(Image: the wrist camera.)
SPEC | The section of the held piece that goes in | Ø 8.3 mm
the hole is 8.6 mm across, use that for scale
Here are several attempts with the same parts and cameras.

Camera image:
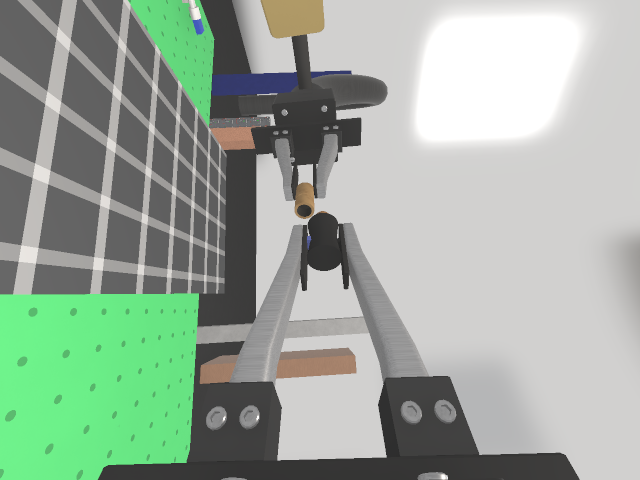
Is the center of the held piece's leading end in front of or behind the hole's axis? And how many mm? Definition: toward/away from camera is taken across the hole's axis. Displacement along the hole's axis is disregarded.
in front, 2.0 mm
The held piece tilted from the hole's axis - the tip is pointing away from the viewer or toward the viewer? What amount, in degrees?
away, 2.1°
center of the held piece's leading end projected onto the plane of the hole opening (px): (322, 208)
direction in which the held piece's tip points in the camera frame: [-0.01, -0.63, 0.77]

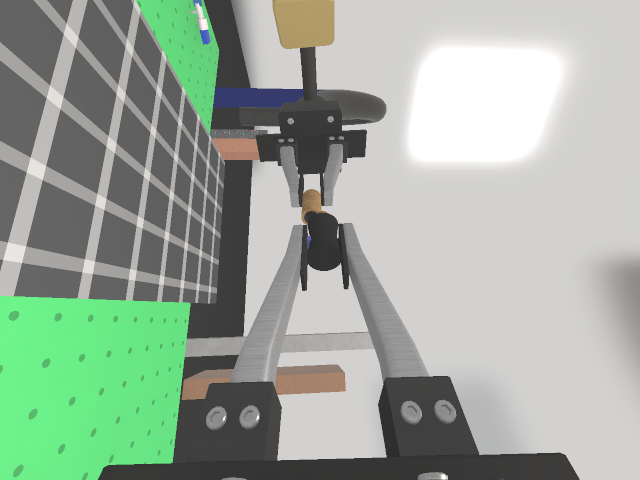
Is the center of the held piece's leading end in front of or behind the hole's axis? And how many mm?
in front, 2.0 mm
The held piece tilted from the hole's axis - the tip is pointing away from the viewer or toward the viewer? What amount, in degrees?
toward, 0.8°
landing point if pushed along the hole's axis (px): (322, 214)
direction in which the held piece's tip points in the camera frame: [-0.01, -0.63, 0.77]

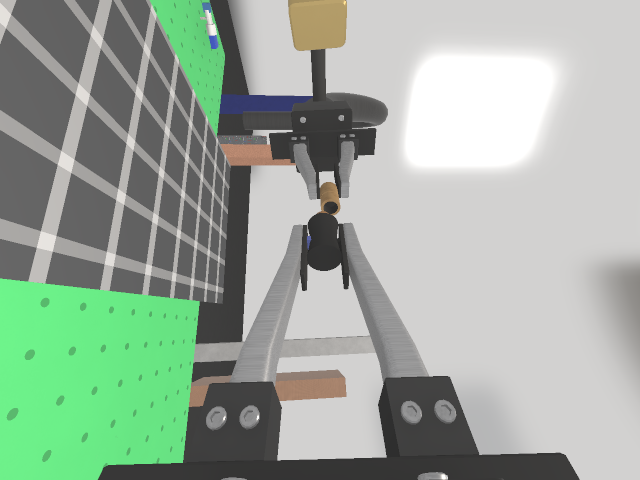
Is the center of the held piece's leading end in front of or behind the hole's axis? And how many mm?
in front, 1.2 mm
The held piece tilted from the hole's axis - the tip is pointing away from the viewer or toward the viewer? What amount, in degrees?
toward, 1.9°
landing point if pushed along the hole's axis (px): (321, 206)
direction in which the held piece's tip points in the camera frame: [-0.01, -0.63, 0.77]

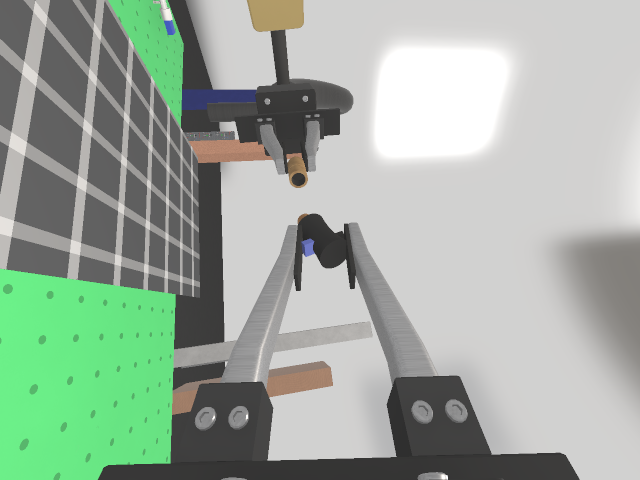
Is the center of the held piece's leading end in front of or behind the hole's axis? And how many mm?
behind, 9.8 mm
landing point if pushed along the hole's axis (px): (299, 193)
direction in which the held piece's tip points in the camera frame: [-0.48, -0.53, 0.70]

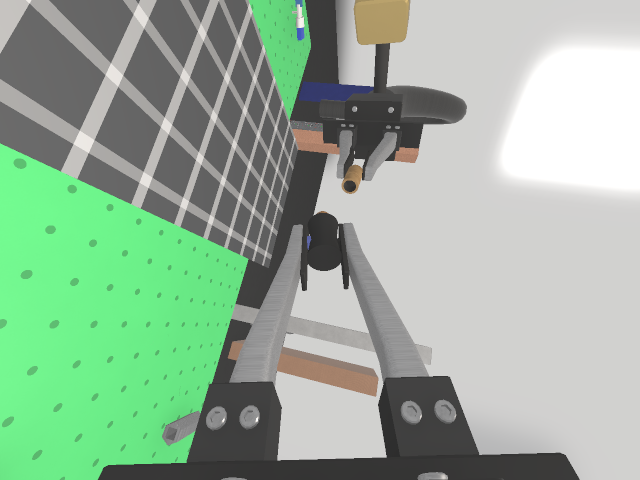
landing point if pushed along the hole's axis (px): (339, 182)
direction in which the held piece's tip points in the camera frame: [-0.01, -0.63, 0.77]

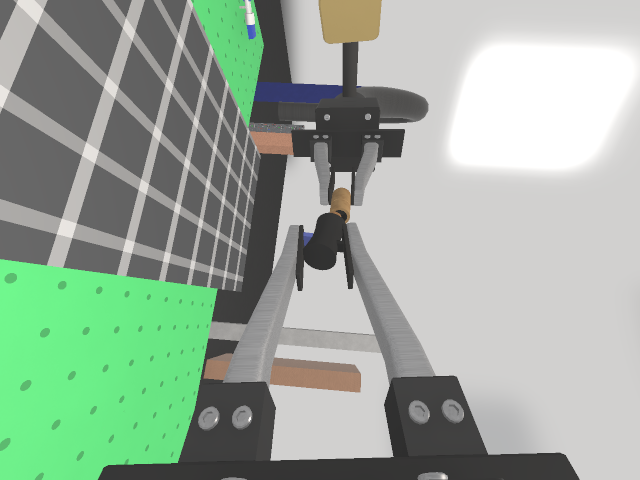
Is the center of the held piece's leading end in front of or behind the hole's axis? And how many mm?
0.0 mm
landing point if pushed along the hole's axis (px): (334, 216)
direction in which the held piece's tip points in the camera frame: [0.26, -0.61, 0.75]

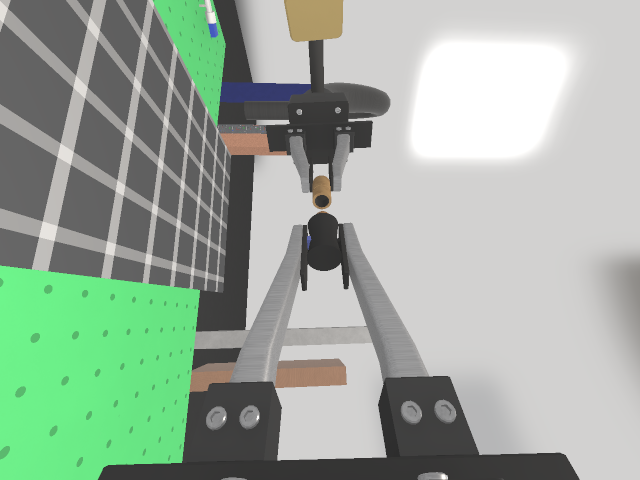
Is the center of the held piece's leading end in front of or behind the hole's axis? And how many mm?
0.0 mm
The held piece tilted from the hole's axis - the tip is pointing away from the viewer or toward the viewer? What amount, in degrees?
0.0°
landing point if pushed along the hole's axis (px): (322, 201)
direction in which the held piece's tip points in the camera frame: [-0.01, -0.63, 0.77]

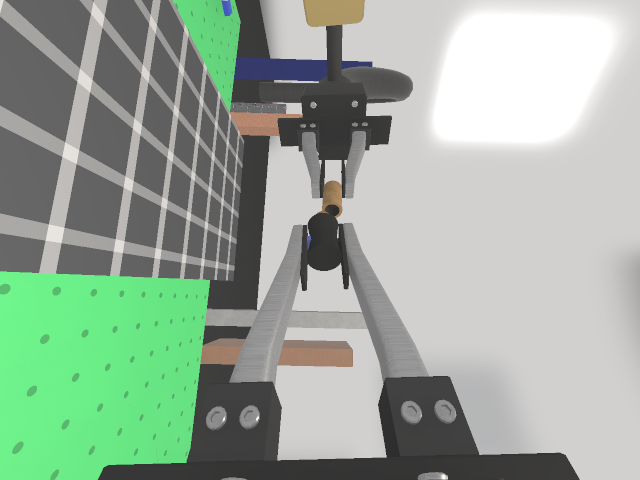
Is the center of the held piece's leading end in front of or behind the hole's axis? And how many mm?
behind, 0.3 mm
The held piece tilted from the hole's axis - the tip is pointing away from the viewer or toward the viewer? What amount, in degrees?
away, 3.9°
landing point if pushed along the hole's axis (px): (323, 210)
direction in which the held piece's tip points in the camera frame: [-0.01, -0.63, 0.77]
